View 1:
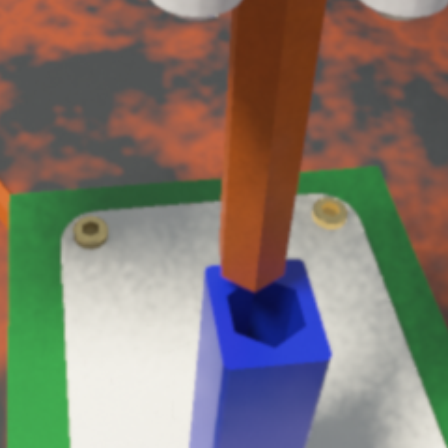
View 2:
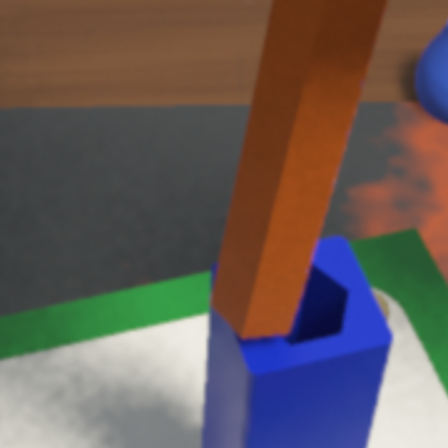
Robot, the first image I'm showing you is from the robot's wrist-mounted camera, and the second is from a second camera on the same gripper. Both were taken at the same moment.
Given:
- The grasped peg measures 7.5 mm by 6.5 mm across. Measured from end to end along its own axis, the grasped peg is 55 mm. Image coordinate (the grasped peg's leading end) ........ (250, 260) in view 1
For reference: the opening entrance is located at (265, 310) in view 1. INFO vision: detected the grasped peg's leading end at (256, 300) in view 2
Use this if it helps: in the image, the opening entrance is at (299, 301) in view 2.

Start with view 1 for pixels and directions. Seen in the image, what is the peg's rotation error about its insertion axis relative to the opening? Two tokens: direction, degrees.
clockwise 6
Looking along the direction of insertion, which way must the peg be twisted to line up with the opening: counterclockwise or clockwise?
counterclockwise
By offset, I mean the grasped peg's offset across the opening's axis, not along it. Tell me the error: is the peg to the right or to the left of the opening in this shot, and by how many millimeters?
To the left, 2.4 millimeters
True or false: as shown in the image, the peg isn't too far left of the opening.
False
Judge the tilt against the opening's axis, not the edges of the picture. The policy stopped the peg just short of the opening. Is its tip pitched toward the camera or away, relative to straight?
Its tip is pitched away from the camera.
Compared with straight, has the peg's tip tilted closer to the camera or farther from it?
Farther from the camera.
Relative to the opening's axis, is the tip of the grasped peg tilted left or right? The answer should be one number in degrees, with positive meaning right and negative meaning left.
+1
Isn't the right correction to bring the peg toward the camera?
Yes
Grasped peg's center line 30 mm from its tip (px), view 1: (271, 64)
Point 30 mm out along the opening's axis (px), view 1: (302, 105)
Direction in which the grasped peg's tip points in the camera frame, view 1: [0.04, 0.71, 0.70]
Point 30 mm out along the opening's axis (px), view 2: (338, 28)
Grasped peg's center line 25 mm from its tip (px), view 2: (311, 80)
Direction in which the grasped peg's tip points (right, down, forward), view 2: [-0.08, 0.74, 0.66]
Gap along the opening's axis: 3.0 mm
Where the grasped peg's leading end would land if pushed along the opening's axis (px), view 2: (253, 322)
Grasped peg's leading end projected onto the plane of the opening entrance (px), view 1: (248, 276)
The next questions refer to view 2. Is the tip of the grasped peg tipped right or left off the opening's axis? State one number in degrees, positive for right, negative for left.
-5
